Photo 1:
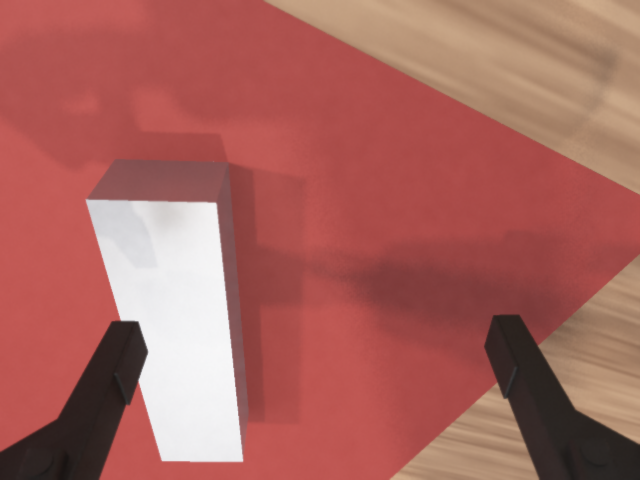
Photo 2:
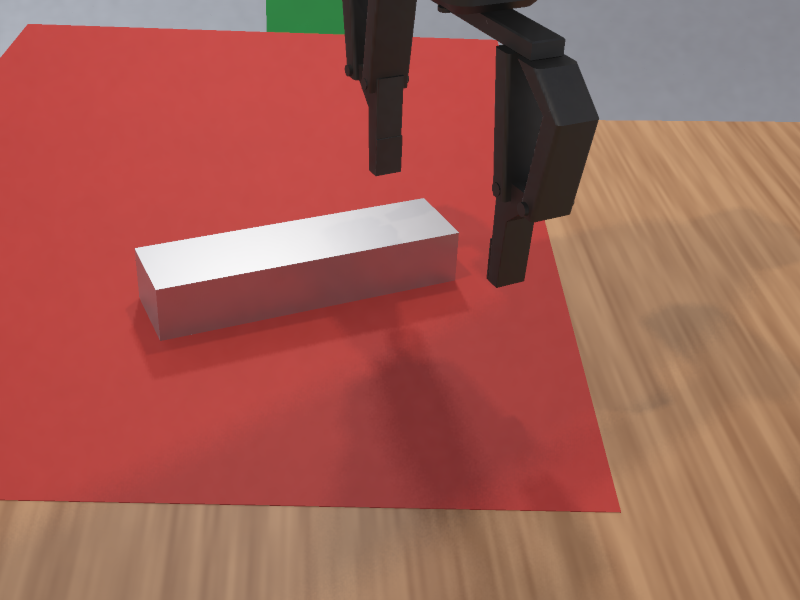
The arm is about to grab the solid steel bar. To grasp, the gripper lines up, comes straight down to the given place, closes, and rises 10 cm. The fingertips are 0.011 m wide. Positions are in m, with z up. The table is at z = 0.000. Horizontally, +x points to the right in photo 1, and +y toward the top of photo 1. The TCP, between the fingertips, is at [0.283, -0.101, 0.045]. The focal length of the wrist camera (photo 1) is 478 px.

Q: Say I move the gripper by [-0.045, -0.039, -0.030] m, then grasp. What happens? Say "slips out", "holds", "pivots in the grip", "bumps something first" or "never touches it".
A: holds
